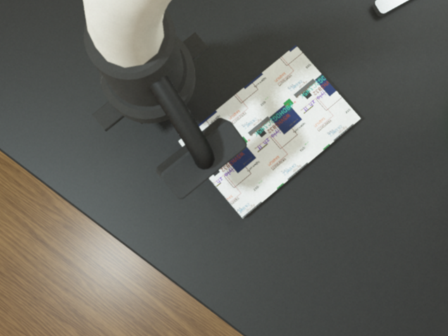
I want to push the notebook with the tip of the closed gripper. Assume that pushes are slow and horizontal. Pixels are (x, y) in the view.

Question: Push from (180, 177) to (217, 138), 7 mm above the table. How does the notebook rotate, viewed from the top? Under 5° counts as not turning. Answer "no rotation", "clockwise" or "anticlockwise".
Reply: clockwise
